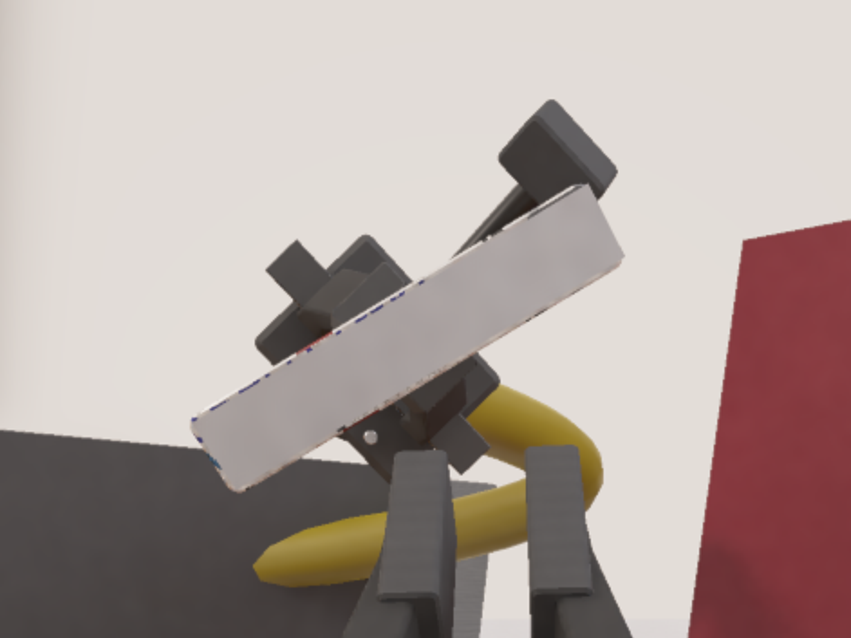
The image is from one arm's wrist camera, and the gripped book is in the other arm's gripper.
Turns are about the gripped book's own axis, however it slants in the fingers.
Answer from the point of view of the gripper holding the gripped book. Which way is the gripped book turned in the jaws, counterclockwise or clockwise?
Counterclockwise
